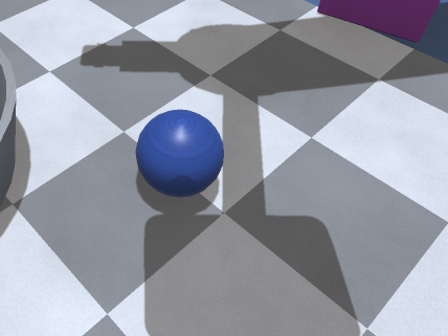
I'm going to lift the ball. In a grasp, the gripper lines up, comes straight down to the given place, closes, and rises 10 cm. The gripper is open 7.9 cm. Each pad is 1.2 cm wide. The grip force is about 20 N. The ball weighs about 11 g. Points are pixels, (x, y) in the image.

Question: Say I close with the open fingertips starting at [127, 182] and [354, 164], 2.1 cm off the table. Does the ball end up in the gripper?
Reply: No.
